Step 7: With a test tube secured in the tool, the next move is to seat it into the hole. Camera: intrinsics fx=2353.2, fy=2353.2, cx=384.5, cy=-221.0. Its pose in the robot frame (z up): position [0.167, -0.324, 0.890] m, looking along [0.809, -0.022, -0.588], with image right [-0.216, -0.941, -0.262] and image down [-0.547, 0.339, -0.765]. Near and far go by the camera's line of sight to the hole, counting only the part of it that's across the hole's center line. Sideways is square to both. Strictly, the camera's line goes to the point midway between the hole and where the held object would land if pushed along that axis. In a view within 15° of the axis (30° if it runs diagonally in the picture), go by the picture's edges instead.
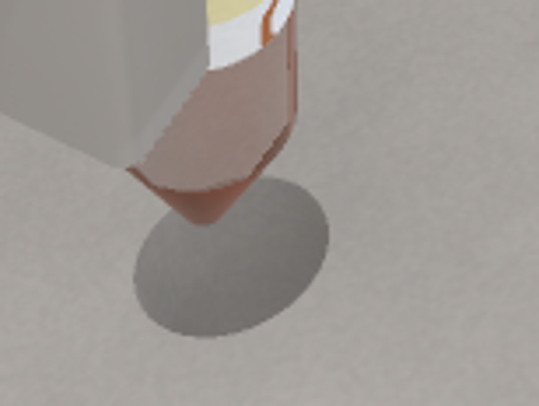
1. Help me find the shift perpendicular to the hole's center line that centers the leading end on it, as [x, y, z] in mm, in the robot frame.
[-0.7, -0.4, 0.0]
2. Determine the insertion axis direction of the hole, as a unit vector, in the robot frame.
[0.00, 0.00, -1.00]
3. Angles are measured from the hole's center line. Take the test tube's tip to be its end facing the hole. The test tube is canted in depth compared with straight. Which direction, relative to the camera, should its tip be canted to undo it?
Toward the camera
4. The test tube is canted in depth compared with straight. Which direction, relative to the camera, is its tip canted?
Away from the camera
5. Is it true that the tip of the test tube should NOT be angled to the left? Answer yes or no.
yes
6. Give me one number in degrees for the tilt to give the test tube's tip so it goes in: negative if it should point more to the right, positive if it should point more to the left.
-11°
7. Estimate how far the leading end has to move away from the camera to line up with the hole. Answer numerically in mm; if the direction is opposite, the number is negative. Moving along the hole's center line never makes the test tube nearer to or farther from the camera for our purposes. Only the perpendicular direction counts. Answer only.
-0.8
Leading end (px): [203, 205]
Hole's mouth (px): [230, 254]
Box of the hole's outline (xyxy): [133, 176, 328, 337]
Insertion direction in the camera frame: [0.26, 0.77, 0.59]
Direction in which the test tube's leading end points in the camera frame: [-0.02, 0.68, 0.73]
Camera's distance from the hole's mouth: 18.0 cm
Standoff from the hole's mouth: 5.0 mm
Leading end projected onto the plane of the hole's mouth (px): [223, 249]
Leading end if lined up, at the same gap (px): [210, 209]
